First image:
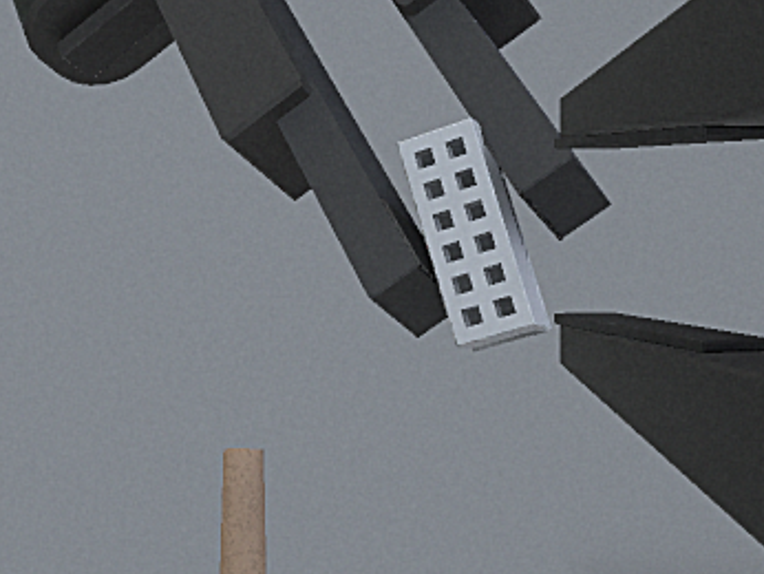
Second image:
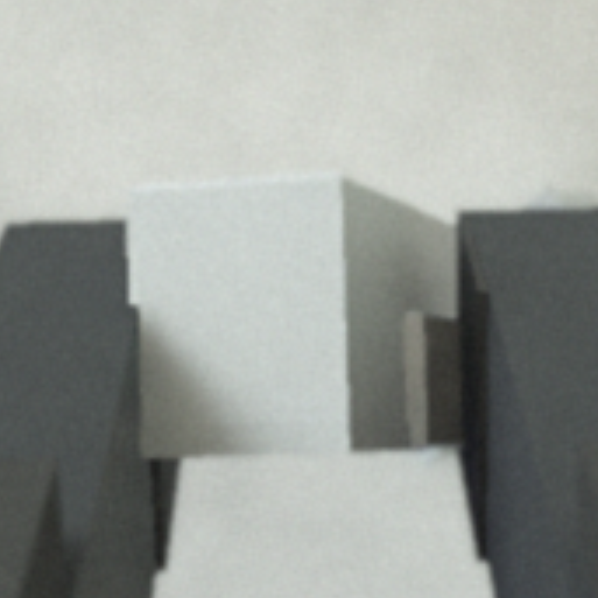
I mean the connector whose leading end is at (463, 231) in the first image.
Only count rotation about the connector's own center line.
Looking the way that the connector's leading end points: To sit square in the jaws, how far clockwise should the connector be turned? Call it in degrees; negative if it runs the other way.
+18.0
